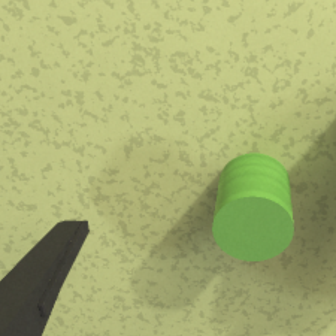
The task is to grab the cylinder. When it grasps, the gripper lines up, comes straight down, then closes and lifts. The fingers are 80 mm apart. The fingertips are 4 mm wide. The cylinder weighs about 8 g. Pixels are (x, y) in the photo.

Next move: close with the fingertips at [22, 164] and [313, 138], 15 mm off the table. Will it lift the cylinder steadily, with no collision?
No
